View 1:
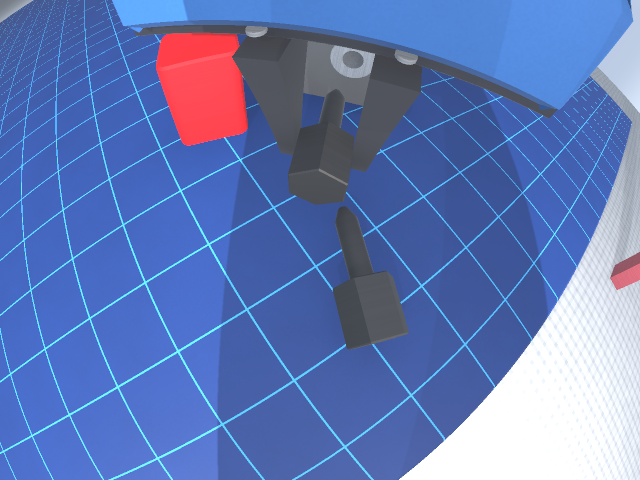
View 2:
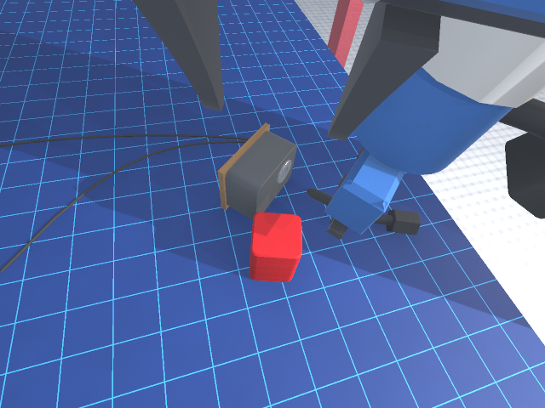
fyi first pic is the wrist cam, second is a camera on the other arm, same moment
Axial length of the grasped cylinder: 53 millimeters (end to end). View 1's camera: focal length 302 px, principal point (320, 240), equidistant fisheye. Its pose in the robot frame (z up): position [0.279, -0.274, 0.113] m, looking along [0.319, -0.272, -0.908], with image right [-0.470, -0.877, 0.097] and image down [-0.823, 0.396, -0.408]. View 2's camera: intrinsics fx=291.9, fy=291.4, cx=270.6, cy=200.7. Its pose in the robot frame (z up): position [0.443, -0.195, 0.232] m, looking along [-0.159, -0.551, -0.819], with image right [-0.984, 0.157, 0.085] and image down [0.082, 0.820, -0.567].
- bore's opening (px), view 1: (353, 59)
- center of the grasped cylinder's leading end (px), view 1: (336, 92)
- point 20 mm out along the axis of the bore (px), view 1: (347, 80)
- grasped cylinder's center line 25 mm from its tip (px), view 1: (328, 131)
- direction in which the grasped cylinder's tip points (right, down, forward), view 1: [0.16, -0.91, 0.38]
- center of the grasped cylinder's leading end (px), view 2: (307, 190)
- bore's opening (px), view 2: (285, 171)
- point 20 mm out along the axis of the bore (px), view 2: (304, 181)
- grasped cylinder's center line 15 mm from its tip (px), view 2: (322, 197)
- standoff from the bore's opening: 25.3 mm
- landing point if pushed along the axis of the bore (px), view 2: (282, 177)
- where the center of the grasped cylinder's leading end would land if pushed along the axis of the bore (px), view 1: (345, 65)
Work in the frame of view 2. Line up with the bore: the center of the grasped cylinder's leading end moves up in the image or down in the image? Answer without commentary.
up
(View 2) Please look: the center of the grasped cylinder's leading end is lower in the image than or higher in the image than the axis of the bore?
lower
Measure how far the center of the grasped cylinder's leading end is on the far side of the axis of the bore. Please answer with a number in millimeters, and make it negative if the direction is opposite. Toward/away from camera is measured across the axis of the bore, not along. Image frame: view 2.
1.3
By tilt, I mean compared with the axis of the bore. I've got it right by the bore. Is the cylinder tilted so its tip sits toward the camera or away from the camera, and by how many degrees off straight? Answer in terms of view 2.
Tip toward the camera, 4°
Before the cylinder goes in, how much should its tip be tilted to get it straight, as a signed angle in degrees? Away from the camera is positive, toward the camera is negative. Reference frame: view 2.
+4°
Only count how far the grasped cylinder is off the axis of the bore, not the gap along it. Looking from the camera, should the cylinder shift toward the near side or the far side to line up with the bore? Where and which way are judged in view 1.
Near side
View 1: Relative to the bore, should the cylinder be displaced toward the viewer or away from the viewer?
Toward the viewer
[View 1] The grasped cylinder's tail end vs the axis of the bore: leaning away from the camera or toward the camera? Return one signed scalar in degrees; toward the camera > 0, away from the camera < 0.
-2
